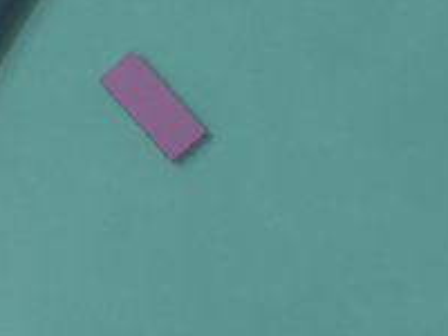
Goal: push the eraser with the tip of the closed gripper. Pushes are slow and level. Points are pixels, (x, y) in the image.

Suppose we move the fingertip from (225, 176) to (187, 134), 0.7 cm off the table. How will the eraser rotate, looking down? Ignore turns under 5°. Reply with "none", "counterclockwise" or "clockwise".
none
